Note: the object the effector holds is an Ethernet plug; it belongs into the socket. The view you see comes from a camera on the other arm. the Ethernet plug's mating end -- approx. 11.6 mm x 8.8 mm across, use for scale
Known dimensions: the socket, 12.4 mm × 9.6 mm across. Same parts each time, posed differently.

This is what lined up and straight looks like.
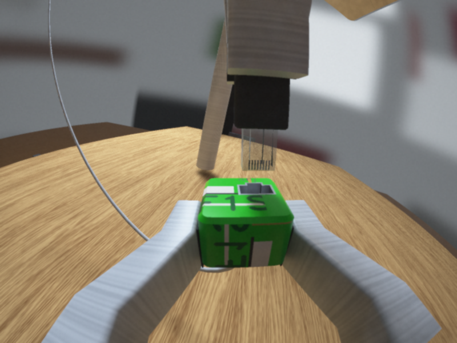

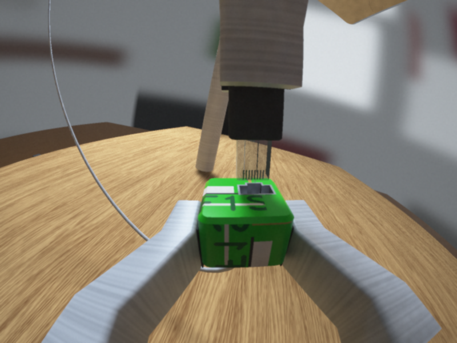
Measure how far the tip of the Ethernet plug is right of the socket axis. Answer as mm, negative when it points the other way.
-1.8
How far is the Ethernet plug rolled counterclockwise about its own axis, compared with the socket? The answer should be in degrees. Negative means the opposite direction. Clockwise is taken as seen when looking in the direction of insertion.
0
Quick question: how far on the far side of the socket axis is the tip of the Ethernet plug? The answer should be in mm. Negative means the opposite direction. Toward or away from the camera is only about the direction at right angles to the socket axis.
-0.4
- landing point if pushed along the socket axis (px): [251, 189]

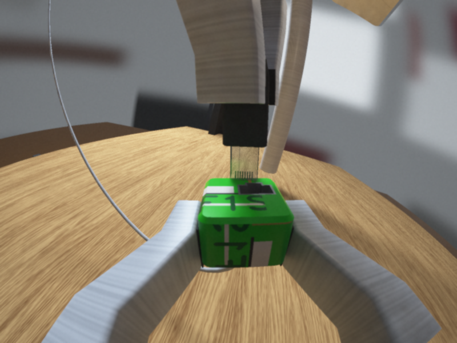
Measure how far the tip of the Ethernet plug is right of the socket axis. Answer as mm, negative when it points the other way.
-5.2
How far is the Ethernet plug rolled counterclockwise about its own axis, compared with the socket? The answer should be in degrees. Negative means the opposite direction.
-8
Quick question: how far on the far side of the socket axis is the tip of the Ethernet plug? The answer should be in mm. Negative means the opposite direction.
11.5
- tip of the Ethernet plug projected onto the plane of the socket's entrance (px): [243, 177]

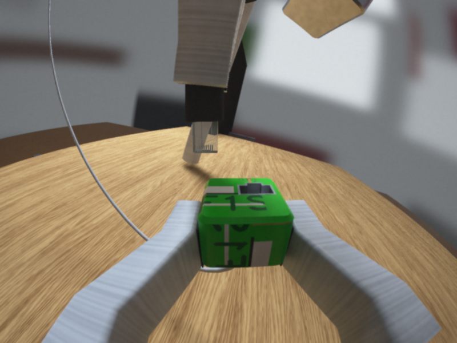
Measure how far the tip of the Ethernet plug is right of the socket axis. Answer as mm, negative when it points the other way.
-21.5
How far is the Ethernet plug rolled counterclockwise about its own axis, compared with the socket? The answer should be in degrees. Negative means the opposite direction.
0
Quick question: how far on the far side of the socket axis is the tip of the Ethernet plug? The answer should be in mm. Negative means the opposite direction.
24.8
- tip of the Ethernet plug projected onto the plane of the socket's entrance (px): [206, 168]

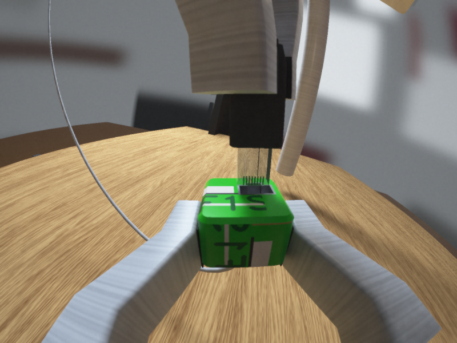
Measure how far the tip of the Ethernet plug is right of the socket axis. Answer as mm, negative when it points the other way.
-1.6
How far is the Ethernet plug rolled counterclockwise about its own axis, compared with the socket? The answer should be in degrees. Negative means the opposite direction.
-2
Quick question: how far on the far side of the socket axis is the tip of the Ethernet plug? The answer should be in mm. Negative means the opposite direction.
0.1
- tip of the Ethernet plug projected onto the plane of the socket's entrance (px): [251, 189]

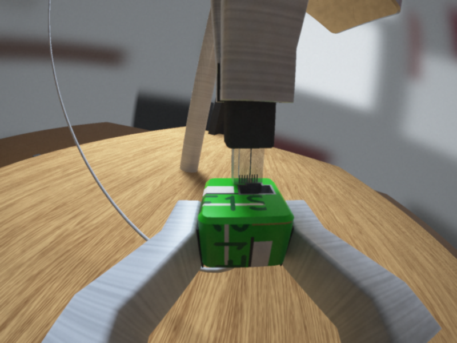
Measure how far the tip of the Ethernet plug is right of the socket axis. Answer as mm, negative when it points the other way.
-4.0
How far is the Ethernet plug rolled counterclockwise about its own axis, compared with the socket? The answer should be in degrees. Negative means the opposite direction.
6
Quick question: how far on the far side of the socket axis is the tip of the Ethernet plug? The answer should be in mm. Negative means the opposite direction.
5.7
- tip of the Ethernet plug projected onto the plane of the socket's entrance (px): [246, 183]
